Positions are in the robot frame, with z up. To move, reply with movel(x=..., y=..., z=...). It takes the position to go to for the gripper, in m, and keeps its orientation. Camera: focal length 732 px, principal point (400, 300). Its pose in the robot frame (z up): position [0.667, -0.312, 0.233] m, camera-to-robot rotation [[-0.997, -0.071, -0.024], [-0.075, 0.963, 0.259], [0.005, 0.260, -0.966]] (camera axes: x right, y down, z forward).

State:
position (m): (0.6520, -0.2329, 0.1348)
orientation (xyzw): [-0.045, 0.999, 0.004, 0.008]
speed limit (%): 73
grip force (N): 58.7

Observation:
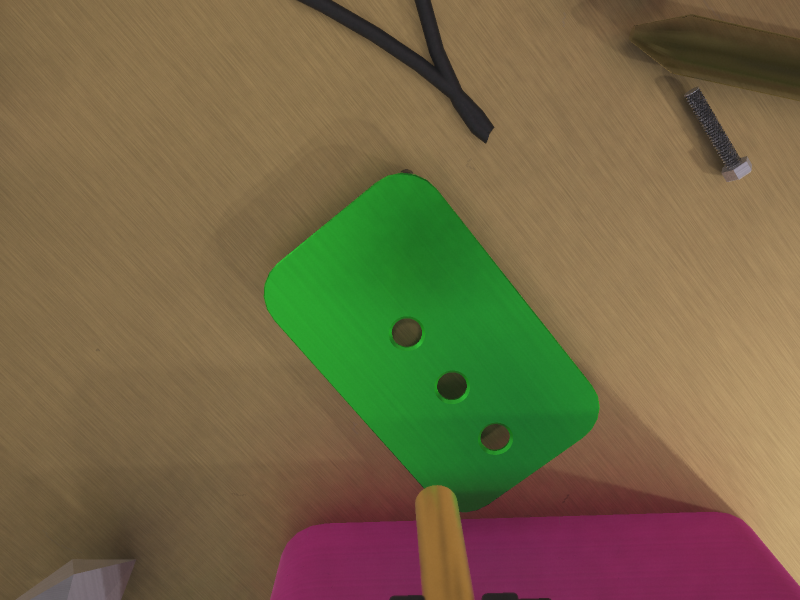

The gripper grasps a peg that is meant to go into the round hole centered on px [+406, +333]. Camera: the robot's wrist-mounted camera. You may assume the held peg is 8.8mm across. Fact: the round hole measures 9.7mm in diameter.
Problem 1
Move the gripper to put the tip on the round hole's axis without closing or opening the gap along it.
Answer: movel(x=0.6577, y=-0.2424, z=0.1348)

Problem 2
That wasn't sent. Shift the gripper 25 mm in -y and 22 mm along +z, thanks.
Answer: movel(x=0.6520, y=-0.2579, z=0.1568)
